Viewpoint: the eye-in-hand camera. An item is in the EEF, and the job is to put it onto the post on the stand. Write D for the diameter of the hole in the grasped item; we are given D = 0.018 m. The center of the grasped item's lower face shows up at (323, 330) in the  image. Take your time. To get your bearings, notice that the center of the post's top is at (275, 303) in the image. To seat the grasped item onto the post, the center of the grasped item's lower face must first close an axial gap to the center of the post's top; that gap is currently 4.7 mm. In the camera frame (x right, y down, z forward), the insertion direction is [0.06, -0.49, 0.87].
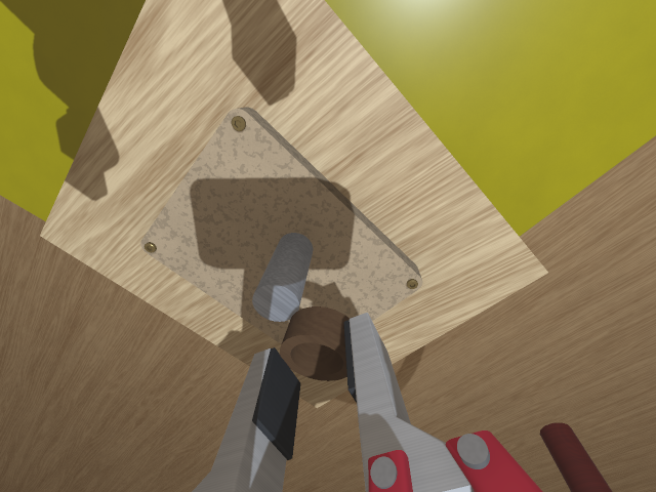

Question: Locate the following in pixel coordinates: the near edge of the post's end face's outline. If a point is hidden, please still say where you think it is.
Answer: (278, 285)

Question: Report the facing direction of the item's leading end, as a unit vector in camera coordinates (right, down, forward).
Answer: [0.18, -0.59, 0.79]

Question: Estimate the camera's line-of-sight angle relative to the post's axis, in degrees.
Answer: 42.2

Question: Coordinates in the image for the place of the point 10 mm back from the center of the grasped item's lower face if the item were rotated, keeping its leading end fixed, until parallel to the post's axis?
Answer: (321, 352)

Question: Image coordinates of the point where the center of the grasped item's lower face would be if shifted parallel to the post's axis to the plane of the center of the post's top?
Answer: (324, 321)

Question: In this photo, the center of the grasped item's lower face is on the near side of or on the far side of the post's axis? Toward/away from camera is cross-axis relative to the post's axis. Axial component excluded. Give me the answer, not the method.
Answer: Far side

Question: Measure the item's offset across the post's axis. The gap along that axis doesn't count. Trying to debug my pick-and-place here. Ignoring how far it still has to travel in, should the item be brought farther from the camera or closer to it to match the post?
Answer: Closer

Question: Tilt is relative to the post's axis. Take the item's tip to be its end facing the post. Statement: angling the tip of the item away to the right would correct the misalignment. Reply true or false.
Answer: false

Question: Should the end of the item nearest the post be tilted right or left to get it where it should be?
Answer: left

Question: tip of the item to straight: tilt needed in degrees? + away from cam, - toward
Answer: +8.5°

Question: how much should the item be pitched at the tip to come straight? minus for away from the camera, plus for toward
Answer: -8.5°

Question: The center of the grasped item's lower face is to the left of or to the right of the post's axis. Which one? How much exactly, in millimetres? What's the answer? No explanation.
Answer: 19.5 mm right

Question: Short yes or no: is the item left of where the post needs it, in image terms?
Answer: No
